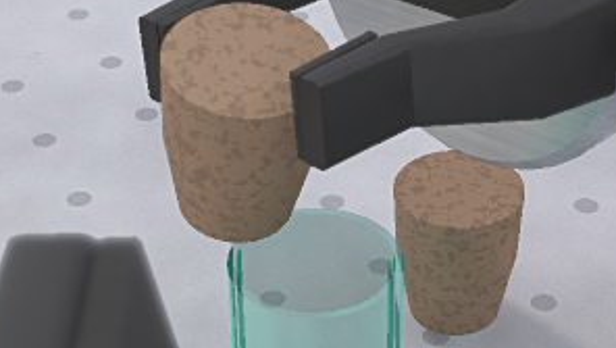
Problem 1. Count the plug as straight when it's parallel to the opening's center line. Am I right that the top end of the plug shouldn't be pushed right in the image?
Yes

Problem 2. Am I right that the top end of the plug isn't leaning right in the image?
No

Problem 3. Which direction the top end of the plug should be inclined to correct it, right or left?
It should be inclined to the left.

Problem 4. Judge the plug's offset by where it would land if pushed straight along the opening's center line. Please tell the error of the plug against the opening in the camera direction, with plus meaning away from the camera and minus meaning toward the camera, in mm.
+14.5 mm

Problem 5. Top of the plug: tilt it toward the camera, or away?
Away

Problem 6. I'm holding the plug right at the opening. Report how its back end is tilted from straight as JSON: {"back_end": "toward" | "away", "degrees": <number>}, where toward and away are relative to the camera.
{"back_end": "toward", "degrees": 9.1}

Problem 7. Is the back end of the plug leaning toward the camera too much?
Yes

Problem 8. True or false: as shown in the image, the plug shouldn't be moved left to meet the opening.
True

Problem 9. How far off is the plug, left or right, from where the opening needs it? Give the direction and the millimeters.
14.1 mm left

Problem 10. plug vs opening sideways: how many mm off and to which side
14.1 mm, left
